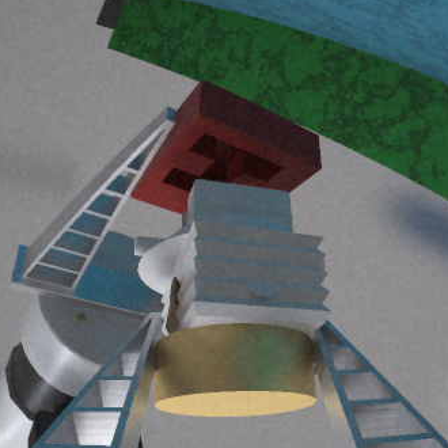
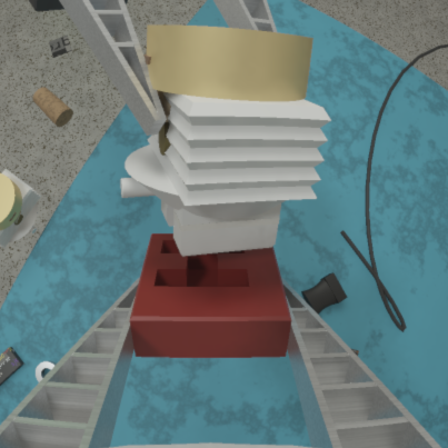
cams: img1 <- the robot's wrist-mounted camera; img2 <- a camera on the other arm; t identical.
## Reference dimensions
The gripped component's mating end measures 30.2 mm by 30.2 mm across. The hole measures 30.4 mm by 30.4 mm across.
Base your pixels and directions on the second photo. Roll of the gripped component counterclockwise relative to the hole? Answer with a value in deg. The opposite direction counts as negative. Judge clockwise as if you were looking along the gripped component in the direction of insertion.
+17

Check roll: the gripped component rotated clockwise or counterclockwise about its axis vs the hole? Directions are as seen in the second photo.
counterclockwise

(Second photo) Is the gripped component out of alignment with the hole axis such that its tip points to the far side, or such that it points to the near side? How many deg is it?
0°

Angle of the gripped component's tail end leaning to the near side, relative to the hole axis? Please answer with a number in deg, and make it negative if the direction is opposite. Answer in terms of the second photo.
0

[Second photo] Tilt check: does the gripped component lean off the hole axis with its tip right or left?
left

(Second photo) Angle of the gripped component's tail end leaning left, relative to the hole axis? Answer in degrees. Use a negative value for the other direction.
-4

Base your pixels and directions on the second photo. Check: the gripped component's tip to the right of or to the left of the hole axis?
right

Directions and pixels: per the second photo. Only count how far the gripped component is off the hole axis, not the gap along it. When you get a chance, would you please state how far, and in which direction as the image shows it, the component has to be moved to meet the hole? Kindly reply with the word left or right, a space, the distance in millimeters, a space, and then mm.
left 4.2 mm

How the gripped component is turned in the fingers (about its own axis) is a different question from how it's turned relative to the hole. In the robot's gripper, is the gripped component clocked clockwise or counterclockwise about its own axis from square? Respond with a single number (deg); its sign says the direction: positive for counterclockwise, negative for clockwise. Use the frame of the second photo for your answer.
-16
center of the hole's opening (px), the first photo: (220, 174)
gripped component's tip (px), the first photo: (230, 208)
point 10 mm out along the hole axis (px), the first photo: (219, 198)
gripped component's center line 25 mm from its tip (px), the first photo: (231, 278)
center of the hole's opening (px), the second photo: (202, 261)
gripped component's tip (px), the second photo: (214, 229)
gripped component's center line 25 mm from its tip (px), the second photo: (220, 157)
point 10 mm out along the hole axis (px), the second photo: (202, 235)
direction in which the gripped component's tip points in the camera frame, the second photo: [-0.06, 0.83, 0.55]
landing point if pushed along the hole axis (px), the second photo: (214, 261)
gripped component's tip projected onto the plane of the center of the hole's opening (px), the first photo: (231, 178)
